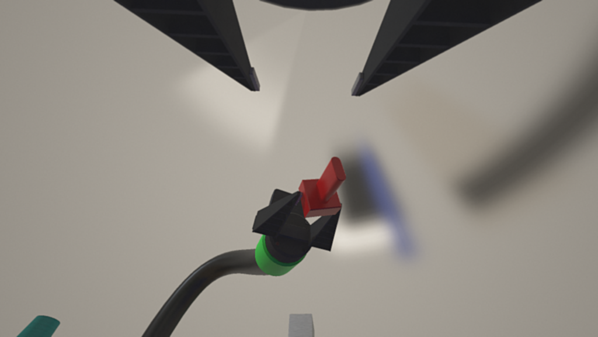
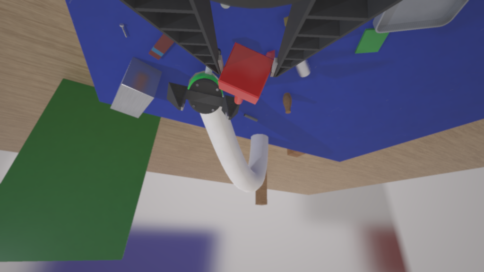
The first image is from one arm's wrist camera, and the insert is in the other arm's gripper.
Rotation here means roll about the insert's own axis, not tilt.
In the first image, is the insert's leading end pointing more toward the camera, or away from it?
Toward
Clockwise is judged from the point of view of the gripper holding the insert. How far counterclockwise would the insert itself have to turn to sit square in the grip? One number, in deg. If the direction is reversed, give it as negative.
20
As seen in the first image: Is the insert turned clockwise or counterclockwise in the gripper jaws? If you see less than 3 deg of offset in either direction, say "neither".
Counterclockwise
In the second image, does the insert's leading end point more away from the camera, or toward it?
Away
